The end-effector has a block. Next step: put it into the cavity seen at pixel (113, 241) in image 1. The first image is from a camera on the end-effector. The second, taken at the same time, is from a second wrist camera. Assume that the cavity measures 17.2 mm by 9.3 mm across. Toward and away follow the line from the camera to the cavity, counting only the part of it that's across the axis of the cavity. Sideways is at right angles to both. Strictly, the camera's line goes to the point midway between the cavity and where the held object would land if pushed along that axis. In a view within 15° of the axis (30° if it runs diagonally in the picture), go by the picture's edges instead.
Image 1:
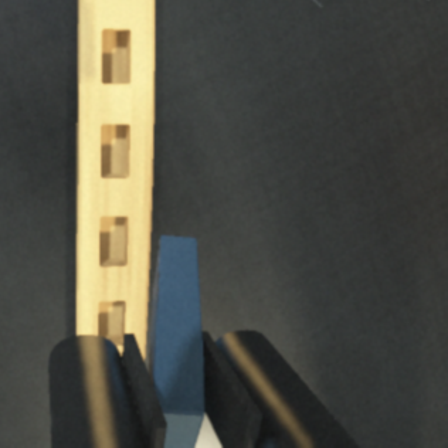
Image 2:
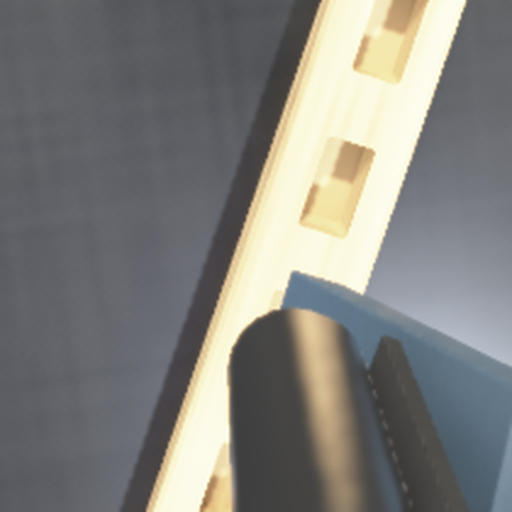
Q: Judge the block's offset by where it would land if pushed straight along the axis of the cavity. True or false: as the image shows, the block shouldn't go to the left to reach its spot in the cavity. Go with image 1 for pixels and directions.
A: False
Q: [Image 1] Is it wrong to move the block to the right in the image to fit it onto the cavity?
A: Yes
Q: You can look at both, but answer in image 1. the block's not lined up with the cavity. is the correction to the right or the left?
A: to the left
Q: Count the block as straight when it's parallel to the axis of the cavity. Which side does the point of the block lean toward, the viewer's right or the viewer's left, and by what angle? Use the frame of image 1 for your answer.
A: The viewer's right, 18°
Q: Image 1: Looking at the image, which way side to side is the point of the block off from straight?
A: Right
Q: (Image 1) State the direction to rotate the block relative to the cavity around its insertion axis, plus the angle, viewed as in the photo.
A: counterclockwise, 2°
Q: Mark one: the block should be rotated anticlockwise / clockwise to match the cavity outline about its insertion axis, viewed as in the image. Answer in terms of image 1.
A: anticlockwise
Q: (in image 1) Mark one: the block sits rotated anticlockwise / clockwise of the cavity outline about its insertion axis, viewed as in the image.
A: clockwise
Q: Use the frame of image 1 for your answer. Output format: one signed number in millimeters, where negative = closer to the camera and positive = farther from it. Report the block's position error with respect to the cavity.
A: -3
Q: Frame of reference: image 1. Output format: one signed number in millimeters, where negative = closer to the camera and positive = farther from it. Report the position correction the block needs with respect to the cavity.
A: 3
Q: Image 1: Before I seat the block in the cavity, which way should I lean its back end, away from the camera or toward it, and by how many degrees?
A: Toward the camera, by 8 degrees.
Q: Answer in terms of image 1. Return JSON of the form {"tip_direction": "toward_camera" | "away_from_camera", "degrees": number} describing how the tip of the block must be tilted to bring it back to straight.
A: {"tip_direction": "away_from_camera", "degrees": 8}
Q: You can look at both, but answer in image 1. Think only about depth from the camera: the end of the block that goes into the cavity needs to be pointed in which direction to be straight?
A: Away from the camera
